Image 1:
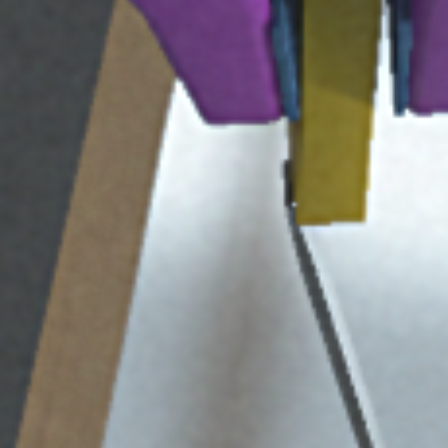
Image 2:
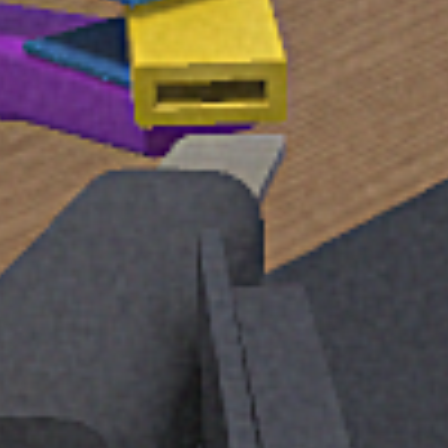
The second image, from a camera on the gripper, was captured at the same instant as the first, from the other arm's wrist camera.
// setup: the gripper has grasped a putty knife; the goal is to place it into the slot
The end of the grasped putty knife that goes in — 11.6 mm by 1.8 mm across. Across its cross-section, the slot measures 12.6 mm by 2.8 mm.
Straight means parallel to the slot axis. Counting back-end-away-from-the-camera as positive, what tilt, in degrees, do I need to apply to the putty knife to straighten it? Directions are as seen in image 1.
8 degrees
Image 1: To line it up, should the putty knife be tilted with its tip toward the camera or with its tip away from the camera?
Tilt it 8° with its tip toward the camera.
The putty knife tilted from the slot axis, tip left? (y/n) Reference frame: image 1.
yes
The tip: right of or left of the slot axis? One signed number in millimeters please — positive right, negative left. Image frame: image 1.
-4.1
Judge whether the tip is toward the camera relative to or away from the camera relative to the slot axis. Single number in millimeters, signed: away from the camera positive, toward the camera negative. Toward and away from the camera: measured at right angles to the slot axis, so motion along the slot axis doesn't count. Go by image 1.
+2.3
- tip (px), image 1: [287, 184]
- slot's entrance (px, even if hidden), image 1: [325, 171]
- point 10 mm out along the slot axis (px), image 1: [321, 237]
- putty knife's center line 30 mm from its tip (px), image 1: [351, 384]
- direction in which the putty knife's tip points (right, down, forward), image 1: [-0.23, -0.84, -0.49]
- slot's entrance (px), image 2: [211, 93]
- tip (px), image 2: [238, 138]
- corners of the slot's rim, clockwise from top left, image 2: [156, 84], [266, 80], [266, 103], [156, 106]
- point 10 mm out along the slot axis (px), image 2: [217, 128]
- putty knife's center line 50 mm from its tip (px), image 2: [191, 210]
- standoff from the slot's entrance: 4.1 mm
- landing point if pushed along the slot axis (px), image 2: [235, 123]
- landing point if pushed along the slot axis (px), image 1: [288, 156]
